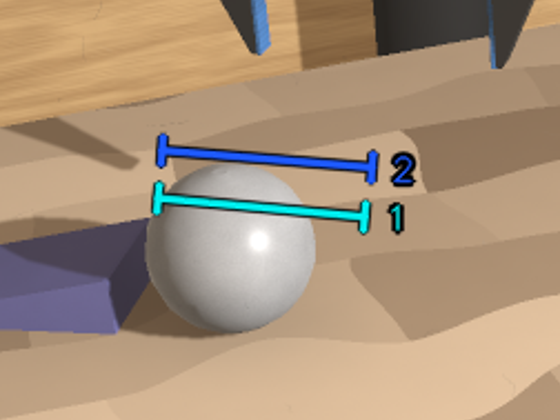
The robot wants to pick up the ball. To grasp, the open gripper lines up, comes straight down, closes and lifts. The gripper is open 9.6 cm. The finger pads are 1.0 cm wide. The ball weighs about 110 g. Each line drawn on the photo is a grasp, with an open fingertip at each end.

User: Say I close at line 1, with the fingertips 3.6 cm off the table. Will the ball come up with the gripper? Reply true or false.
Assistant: false
